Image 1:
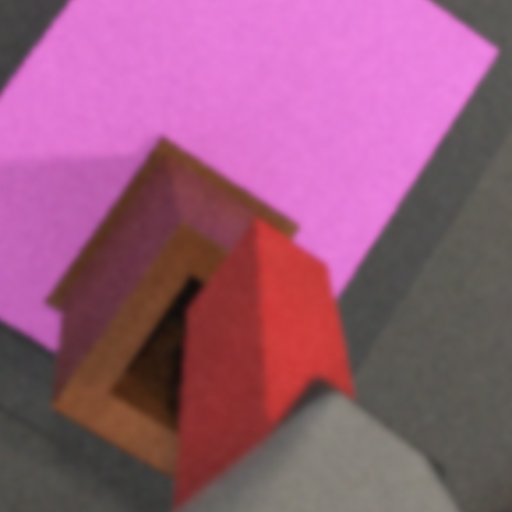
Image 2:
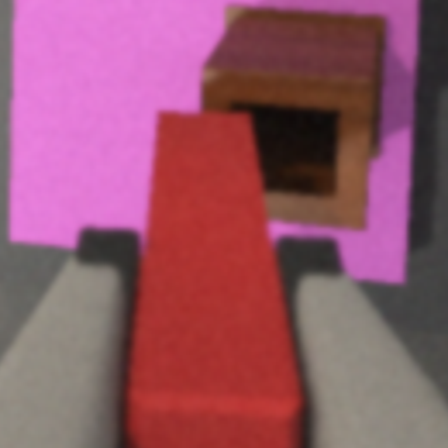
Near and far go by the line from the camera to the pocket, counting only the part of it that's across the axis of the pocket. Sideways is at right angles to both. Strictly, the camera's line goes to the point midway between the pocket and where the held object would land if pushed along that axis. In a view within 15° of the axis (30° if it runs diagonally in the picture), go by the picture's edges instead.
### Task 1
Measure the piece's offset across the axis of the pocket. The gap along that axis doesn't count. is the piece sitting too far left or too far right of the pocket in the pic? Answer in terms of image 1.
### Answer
too far right
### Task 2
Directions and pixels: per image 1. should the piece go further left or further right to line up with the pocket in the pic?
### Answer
further left
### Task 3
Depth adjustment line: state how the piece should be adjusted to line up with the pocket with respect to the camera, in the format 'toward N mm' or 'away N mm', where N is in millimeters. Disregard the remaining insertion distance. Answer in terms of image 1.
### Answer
away 7.4 mm
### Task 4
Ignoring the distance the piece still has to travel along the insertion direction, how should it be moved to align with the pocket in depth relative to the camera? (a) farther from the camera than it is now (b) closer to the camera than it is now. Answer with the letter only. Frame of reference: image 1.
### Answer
a
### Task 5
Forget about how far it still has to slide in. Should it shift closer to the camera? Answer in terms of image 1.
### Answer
No
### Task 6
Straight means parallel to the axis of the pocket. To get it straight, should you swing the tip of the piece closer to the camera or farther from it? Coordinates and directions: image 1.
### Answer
farther
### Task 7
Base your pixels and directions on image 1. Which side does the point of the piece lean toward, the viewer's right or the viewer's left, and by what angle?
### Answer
The viewer's right, 7.2°
